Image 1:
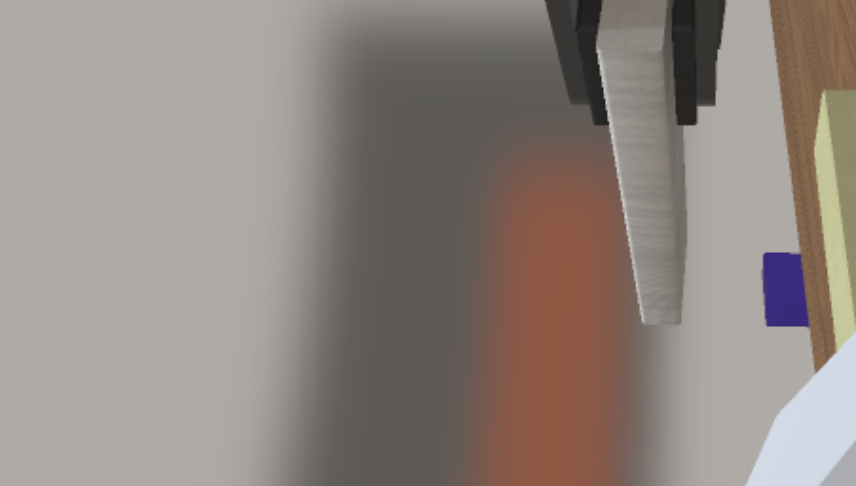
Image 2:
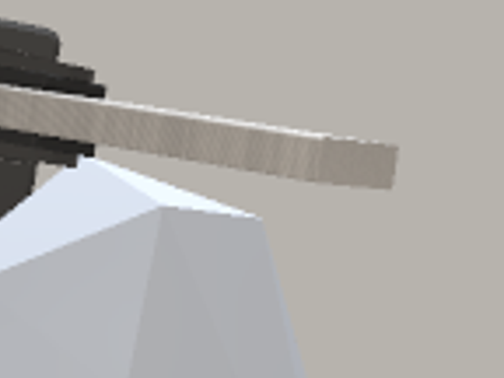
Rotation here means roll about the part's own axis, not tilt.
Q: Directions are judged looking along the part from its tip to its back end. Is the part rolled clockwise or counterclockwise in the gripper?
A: counterclockwise
